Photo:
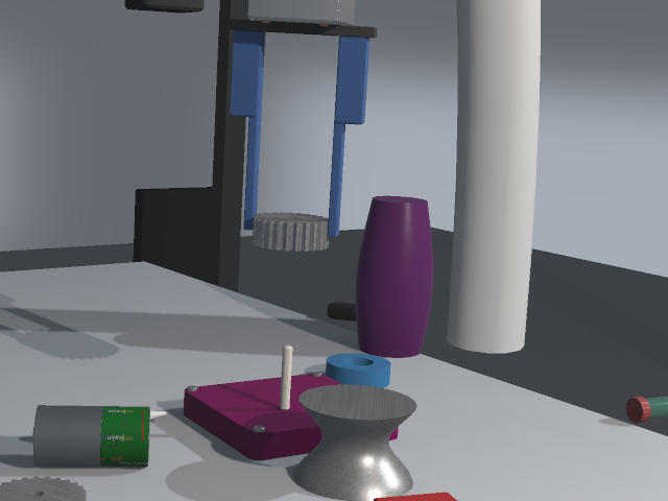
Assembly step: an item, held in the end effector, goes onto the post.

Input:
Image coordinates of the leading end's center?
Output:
[290, 244]
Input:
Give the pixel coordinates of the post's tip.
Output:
[287, 345]
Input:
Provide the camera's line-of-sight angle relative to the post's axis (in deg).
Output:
76 degrees
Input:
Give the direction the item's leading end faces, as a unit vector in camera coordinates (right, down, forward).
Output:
[-0.06, 0.98, 0.17]
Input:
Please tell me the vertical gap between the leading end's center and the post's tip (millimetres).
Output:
60.2 mm
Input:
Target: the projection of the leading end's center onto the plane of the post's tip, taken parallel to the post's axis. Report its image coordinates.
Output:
[285, 341]
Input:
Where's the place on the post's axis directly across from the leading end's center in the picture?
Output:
[293, 247]
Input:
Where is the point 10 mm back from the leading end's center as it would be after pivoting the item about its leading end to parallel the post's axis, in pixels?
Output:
[291, 228]
